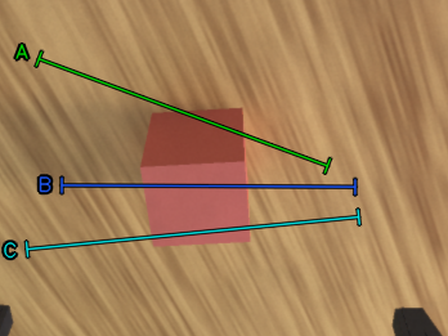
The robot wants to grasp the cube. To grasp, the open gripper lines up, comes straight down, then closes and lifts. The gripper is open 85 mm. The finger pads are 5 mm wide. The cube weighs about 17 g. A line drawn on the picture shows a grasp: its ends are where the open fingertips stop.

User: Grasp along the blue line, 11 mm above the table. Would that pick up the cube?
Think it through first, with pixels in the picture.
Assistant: Open fingertips: [61, 185] and [355, 186]
Way in: clear.
The fingers overlap it by 15 mm from their tips.
Width at the pads: 27 mm
Once gripped, the pads press on it about 5° from head-on.
Weight: about 17 g
Center of mass: [199, 175], 5 mm horizontally from the middle of where it's gripped
The pads can hold that.
Answer: Yes
